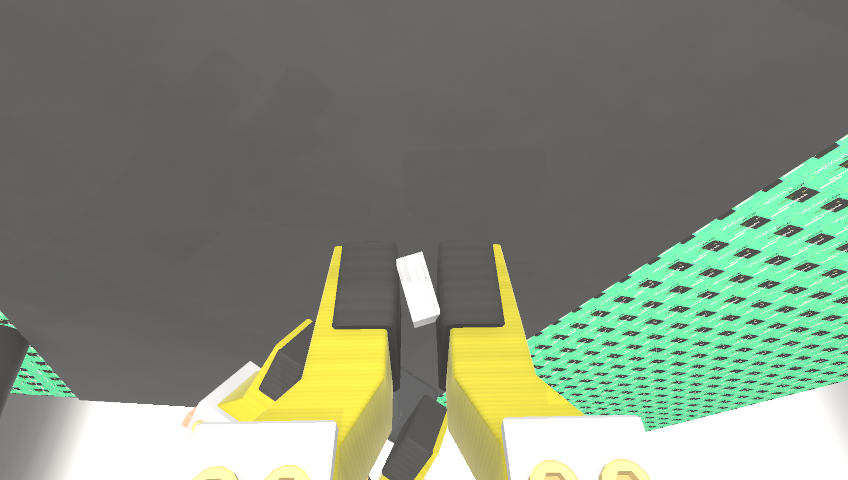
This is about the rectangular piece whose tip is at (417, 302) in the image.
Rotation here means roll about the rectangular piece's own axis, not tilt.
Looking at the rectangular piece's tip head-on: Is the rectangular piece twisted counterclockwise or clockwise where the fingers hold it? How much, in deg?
Clockwise, 15.9°

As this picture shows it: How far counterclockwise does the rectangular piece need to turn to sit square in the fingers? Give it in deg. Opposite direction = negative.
-15.9

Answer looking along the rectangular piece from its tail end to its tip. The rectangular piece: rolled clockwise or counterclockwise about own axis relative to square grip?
Counterclockwise

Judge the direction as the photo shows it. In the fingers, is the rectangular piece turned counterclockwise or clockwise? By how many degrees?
Counterclockwise, 15.9°
